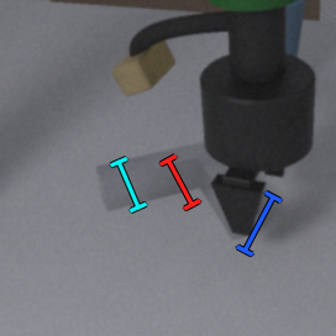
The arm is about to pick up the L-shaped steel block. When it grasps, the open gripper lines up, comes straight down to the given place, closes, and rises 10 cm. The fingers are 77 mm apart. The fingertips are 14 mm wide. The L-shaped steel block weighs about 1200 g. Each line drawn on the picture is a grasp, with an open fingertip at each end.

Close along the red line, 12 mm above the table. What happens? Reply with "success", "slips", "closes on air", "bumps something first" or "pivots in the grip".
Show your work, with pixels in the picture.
Open fingertips: (168, 160) and (192, 204)
Way in: clear.
The fingers overlap it by 23 mm from their tips.
Width at the pads: 23 mm
Once gripped, the pads press on it head-on.
Weight: about 1200 g
Center of mass: (188, 182), 24 mm horizontally from the middle of where it's gripped
The pads can hold that.
Answer: success
